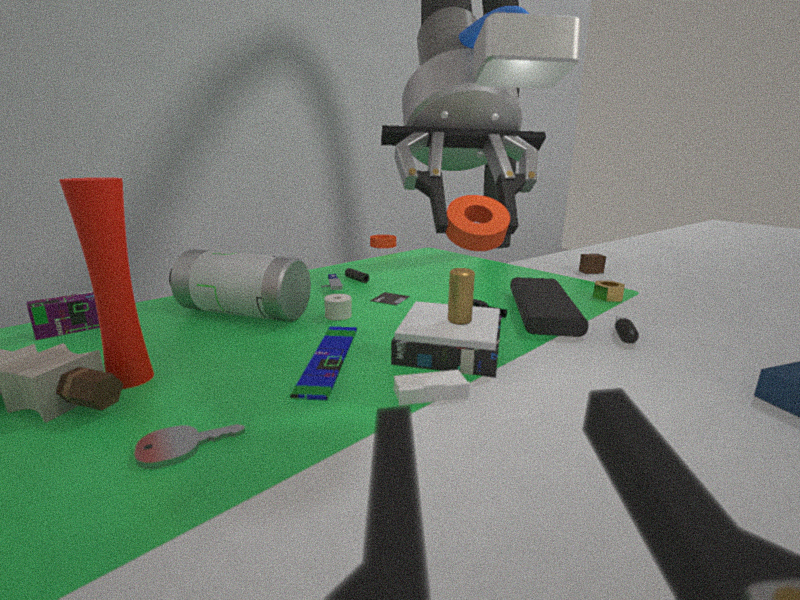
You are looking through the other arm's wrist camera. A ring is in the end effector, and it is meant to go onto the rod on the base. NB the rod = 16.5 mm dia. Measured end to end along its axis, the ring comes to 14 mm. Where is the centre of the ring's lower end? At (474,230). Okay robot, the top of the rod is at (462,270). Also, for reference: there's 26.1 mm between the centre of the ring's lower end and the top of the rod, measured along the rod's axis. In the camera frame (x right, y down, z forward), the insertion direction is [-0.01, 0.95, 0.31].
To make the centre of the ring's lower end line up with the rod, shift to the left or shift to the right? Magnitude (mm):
left, 6.3 mm

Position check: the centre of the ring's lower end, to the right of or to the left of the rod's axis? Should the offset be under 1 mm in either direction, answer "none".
right

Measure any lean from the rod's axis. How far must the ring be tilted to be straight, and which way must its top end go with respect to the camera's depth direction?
31 degrees, top end away from the camera

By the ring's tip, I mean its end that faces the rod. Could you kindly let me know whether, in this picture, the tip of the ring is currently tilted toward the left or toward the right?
The tip is tilted toward the left.

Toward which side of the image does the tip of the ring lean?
Left
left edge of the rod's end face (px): (451,270)
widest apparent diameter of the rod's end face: 22 px
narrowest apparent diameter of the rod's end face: 5 px
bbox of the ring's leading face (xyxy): [444, 211, 504, 251]
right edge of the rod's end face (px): (473,271)
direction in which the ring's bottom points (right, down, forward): [-0.06, 0.65, 0.76]
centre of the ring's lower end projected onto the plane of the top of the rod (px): (472,270)
